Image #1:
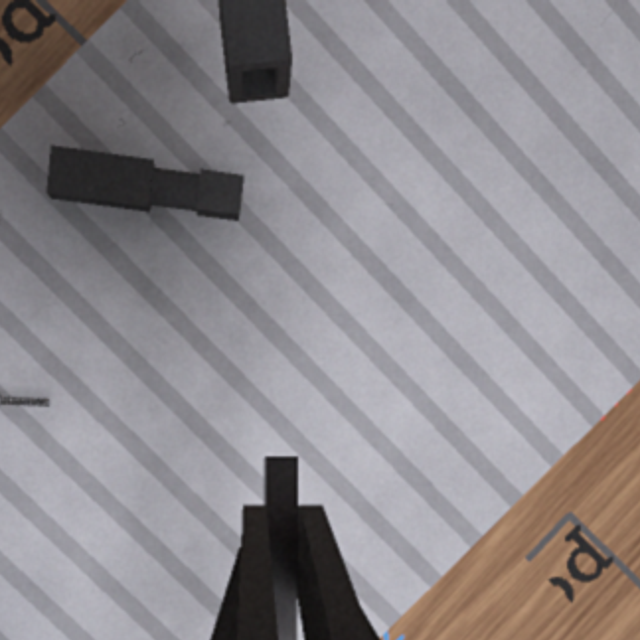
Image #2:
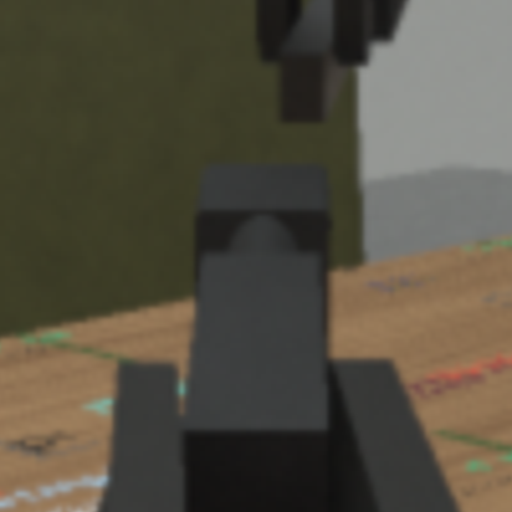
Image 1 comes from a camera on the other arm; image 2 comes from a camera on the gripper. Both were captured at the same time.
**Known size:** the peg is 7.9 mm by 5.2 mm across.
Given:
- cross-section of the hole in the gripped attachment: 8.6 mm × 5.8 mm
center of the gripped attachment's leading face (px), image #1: (259, 82)
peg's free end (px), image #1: (280, 457)
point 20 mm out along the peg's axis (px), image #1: (281, 335)
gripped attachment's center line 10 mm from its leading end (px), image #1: (252, 23)
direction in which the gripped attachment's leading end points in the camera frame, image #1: [0.11, 0.99, -0.02]
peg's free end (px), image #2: (302, 87)
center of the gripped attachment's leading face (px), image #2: (264, 240)
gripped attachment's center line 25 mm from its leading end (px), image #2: (261, 334)
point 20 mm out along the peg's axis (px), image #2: (280, 128)
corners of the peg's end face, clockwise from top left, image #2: (278, 52), (325, 53), (325, 122), (279, 121)
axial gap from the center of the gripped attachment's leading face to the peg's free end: 0.062 m
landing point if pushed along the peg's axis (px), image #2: (335, 86)
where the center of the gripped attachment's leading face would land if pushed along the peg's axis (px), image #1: (257, 456)
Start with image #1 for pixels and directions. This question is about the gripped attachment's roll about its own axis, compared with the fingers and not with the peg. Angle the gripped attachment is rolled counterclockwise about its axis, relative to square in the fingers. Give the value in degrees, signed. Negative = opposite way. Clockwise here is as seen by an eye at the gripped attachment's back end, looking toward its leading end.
0
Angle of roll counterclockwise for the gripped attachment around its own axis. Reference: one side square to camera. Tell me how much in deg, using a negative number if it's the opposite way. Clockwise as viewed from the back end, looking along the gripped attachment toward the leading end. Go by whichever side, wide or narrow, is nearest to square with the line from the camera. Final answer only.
4
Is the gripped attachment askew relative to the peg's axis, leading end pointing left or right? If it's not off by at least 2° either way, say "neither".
right
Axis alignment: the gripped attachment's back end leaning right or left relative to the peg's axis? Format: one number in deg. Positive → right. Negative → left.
-7
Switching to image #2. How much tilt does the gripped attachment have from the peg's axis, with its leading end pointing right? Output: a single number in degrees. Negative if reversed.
-7
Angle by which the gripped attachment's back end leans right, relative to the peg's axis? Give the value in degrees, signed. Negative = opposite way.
7
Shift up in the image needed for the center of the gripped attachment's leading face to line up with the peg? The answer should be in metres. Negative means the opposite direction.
0.000
